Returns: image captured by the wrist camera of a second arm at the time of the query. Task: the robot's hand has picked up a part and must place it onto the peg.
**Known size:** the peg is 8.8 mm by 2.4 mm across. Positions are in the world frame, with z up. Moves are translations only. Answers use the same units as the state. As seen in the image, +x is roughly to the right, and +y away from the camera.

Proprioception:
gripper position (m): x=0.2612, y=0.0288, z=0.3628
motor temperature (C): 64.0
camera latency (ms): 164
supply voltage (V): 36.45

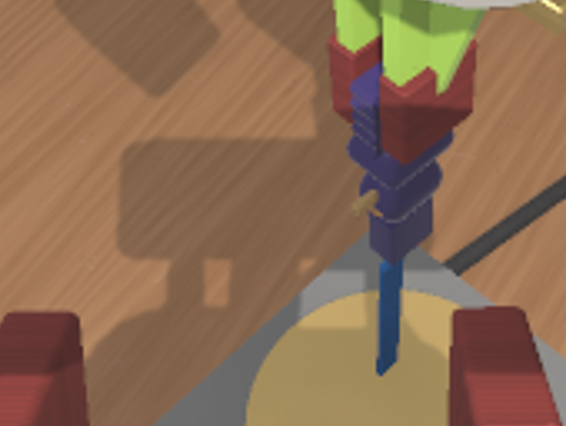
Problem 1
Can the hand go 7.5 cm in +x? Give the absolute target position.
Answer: x=0.3362, y=0.0288, z=0.3628
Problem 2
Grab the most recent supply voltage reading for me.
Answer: 36.45 V
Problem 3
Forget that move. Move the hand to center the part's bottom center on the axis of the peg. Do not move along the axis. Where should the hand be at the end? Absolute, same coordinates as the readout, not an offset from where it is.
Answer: x=0.2589, y=0.0287, z=0.3628
